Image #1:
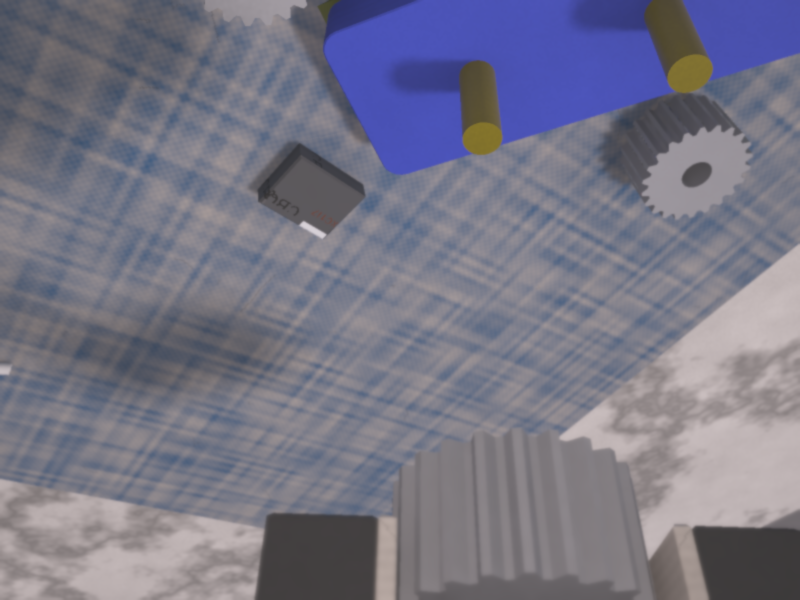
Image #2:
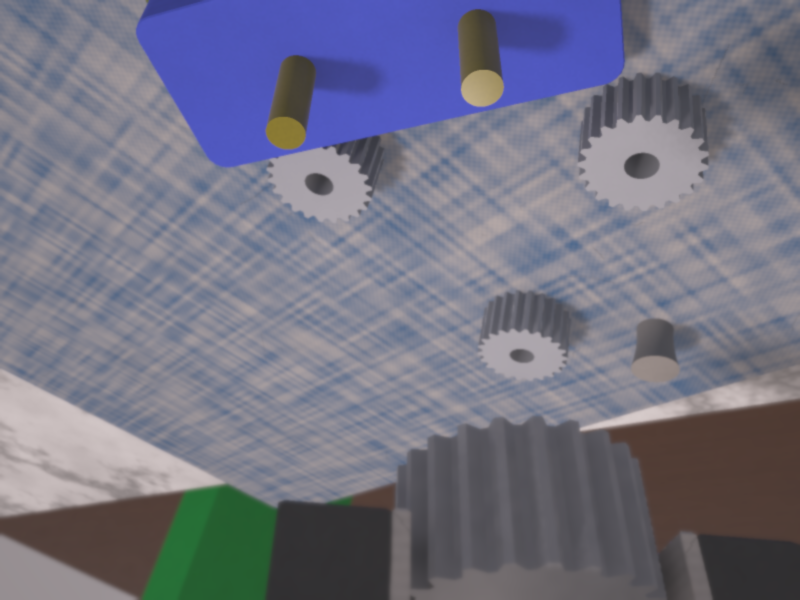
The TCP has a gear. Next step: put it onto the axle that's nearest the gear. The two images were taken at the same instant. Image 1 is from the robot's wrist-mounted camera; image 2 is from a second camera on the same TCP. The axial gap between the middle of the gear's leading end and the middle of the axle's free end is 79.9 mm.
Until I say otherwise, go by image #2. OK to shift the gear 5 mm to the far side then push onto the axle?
No. That move goes the wrong way. Move the gear 5 mm to the near side. Then slide it straight on.
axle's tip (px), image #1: (482, 139)
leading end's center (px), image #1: (510, 489)
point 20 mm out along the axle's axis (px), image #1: (488, 204)
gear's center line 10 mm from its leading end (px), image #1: (517, 566)
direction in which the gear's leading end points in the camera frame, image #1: [0.02, -0.76, 0.66]
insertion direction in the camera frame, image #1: [0.02, -0.76, 0.66]
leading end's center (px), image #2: (515, 480)
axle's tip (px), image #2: (482, 88)
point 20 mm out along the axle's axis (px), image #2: (488, 153)
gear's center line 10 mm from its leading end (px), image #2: (522, 558)
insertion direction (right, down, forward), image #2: [0.02, -0.76, 0.66]
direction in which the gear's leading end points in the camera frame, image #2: [0.02, -0.76, 0.66]
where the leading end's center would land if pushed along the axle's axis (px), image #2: (482, 109)
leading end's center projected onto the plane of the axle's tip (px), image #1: (479, 120)
